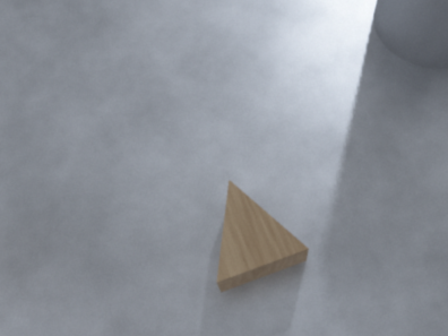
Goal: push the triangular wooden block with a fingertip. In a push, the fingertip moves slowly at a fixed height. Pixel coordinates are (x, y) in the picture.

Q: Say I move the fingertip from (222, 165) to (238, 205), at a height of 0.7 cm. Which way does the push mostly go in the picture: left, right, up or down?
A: down

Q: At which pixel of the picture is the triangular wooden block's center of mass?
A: (252, 242)

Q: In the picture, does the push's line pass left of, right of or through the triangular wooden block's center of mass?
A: Through it

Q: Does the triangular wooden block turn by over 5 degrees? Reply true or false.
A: false
